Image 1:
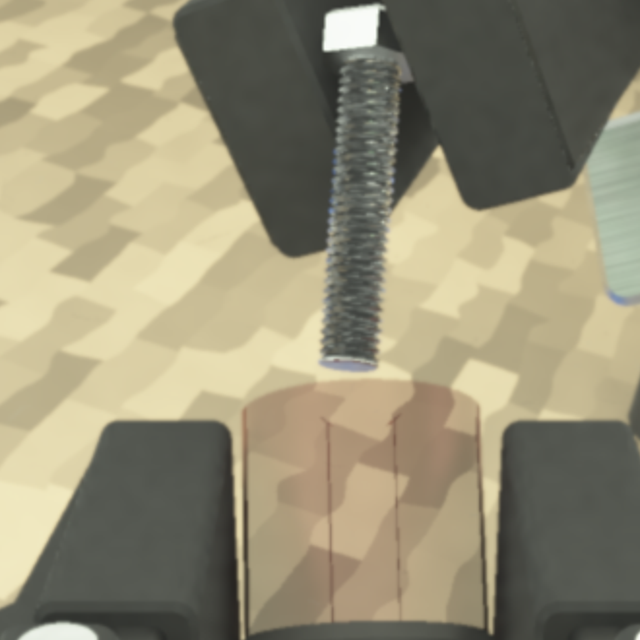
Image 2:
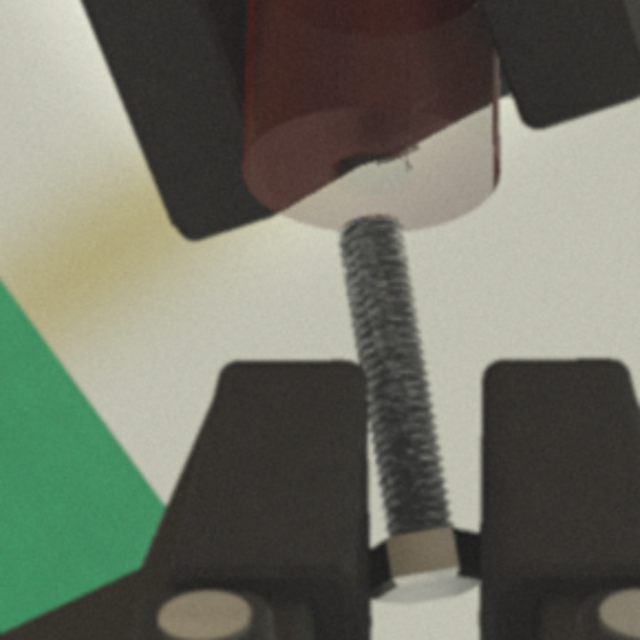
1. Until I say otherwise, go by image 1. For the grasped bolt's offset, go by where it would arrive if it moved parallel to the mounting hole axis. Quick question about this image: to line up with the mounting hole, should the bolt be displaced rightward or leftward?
It should be displaced rightward.

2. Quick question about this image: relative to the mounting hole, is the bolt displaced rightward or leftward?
It's displaced leftward.

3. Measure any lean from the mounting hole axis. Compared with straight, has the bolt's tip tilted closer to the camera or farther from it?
Farther from the camera.

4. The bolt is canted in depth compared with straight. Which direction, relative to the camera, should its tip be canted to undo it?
Toward the camera

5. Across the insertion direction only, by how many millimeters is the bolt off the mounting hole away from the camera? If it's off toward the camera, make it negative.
-1 mm

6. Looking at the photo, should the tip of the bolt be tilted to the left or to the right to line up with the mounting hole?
To the right.

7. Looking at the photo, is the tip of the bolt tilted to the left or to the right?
To the left.
